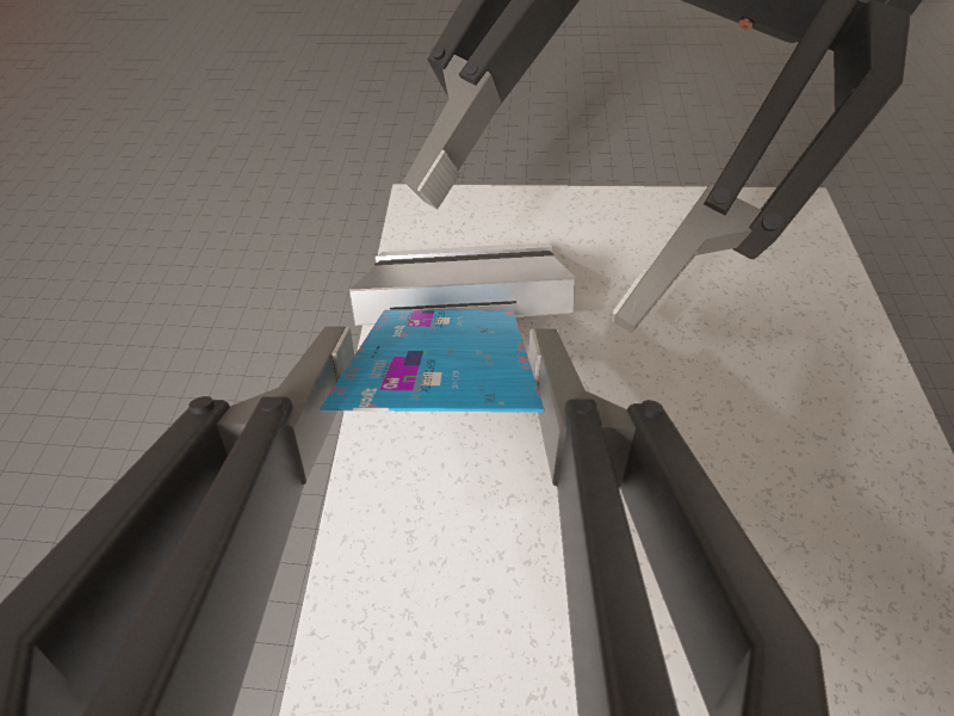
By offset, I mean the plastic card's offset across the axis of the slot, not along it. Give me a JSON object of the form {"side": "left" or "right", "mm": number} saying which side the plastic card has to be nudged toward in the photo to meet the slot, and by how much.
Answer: {"side": "right", "mm": 1.6}

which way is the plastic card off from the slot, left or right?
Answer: left

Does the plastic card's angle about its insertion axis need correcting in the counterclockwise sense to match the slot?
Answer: Yes.

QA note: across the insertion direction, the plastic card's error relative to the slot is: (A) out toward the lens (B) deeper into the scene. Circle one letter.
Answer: B

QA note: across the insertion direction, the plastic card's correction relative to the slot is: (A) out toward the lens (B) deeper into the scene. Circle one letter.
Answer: A
